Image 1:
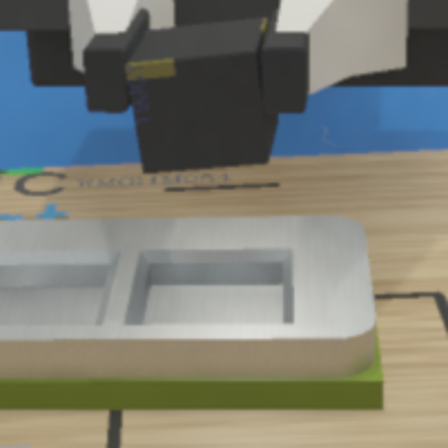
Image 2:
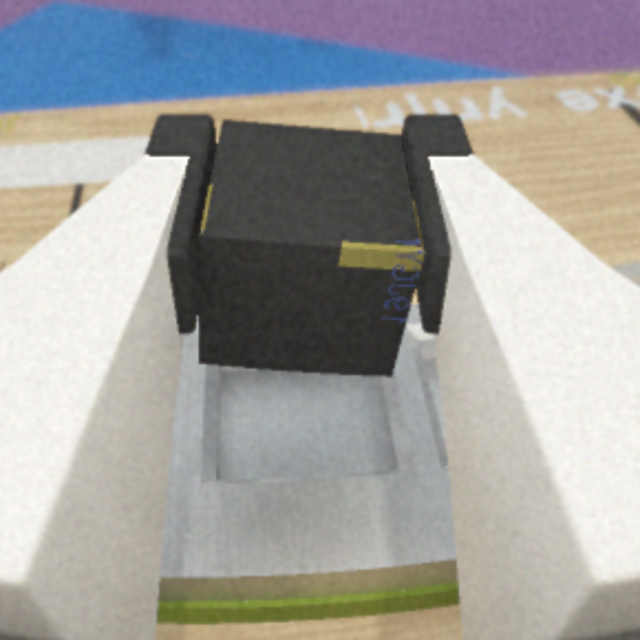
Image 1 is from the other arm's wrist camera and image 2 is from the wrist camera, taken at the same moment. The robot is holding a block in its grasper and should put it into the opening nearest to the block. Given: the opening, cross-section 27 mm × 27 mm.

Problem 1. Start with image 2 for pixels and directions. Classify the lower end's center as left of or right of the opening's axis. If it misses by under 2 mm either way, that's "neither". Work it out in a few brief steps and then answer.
Lower end at [297, 306], opening at [302, 400]
Gap along the axis ≈ 25.8 mm
Pushed straight in, it lands at [299, 427]
Its miss has a component of 3.3 px left
Scale that way ≈ 6.47 px/mm
Offset = 3.3 / 6.47 = 0.5 mm
Answer: neither
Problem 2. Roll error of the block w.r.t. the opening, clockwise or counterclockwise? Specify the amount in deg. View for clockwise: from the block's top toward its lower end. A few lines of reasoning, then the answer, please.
Across its lower end, its midline runs from [208, 299] to [384, 312]
Matched to the opening, that would run from [208, 303] to [383, 307]
So it's rolled about 4° clockwise
Answer: Clockwise, 4 degrees
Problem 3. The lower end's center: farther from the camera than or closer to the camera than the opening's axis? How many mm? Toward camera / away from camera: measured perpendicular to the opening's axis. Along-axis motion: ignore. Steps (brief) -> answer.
Image 2: lower end at [297, 306], opening at [302, 400]
Image 1: lower end at [213, 148], opening at [212, 284]
Let g be the gap along the axis, d the offset away from image 2's camera, and s the offset to the right in image 2
s ≈ -0.5 mm
In image 2 it looks 12.1 mm out along the axis: 0.64 g + 0.77 d = 12.1
In image 1 it looks 25.4 mm out along the axis: 0.89 g - 0.46 d + 0.05 s = 25.4
Solving: g = 25.7 mm, d = -5.6 mm
Answer: Closer, 5.6 mm
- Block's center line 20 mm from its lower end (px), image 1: [198, 43]
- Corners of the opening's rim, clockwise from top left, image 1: [148, 254], [283, 253], [283, 318], [135, 319]
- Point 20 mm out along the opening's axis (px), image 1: [208, 188]
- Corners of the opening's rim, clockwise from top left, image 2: [217, 343], [375, 335], [400, 461], [215, 472]
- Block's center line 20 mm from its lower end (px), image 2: [312, 181]
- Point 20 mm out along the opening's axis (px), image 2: [300, 309]
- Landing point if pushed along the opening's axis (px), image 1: [217, 271]
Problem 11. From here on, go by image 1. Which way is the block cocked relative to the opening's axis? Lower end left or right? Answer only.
Right
